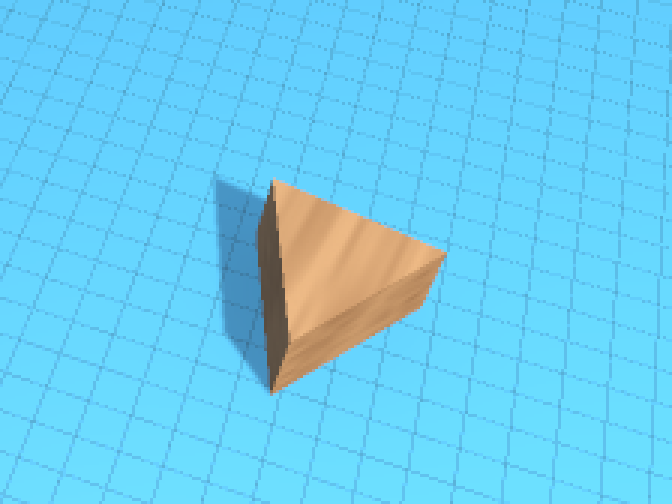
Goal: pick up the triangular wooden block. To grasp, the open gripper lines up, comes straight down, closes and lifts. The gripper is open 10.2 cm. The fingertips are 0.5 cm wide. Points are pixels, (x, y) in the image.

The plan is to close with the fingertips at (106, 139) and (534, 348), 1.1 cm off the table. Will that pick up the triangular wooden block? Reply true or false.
true
